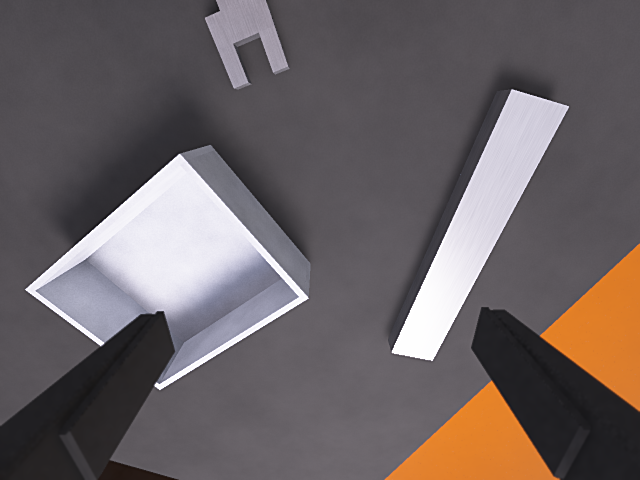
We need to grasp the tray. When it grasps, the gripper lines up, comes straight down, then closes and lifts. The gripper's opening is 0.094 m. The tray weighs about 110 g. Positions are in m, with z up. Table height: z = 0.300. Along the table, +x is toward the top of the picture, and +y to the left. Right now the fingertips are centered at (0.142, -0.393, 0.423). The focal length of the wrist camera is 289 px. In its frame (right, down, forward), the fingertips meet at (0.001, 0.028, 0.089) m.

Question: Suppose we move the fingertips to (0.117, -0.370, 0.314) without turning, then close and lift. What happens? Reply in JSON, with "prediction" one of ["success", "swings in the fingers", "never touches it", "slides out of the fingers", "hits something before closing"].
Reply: {"prediction": "success"}

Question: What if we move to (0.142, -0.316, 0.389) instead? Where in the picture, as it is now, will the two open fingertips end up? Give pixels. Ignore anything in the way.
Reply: (26, 274) and (251, 271)
